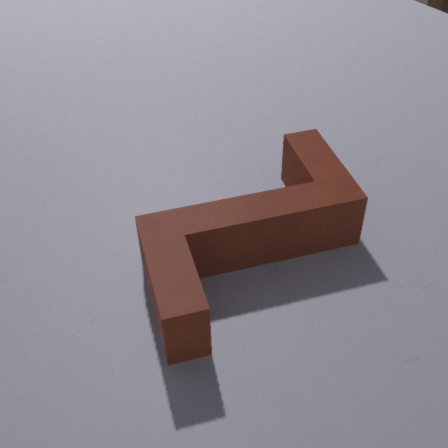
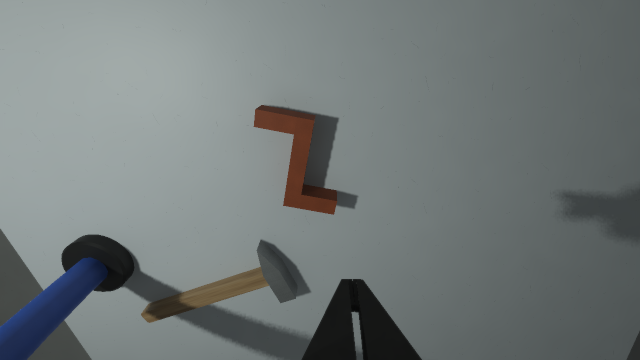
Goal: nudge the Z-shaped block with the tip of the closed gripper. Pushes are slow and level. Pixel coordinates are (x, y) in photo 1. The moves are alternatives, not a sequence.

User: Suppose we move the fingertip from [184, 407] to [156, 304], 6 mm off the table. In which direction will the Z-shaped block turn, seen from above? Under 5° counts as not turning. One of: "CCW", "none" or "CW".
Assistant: CW

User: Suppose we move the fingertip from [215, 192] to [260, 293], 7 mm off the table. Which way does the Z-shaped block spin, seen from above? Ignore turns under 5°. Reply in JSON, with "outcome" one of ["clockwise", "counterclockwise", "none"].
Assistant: {"outcome": "counterclockwise"}

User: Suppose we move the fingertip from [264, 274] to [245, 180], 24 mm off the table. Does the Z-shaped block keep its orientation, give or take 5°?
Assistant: Yes.

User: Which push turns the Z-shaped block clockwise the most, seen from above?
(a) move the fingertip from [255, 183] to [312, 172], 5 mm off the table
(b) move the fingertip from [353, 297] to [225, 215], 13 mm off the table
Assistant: (a)

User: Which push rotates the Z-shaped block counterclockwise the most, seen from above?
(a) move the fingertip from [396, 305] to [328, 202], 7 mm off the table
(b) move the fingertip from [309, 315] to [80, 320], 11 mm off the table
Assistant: (a)
